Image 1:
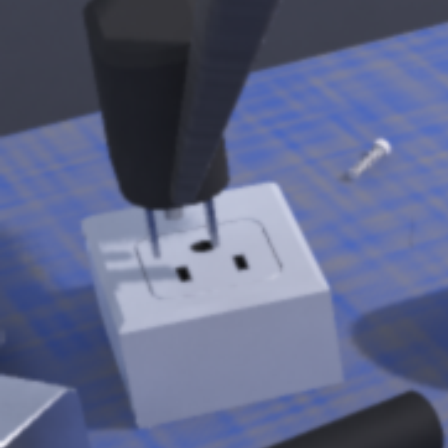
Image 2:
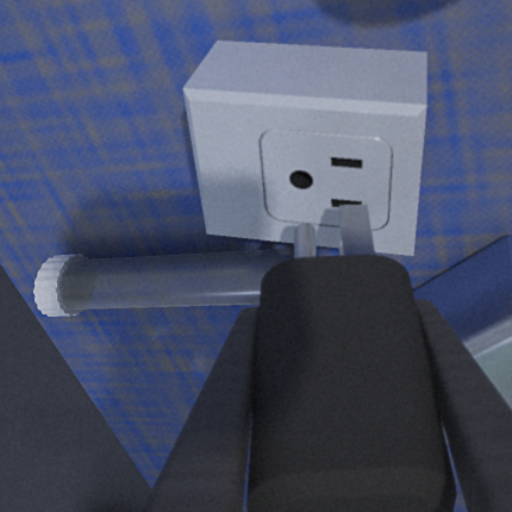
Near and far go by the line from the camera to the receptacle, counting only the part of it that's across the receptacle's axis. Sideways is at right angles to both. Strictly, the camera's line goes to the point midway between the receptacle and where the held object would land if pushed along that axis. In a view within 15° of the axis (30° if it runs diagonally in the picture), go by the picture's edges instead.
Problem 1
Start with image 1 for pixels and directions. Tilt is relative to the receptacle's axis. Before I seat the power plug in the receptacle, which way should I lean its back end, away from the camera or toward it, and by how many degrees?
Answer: Away from the camera, by 11 degrees.
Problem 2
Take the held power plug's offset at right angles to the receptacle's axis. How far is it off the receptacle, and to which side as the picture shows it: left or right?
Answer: 5 mm to the left
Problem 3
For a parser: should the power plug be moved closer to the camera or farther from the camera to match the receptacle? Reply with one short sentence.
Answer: It should be moved farther from the camera.
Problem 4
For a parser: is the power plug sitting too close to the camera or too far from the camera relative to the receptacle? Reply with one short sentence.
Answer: It is too close to the camera.
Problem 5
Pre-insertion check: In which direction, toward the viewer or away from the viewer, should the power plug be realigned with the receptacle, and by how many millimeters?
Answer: Away from the viewer, 3 mm
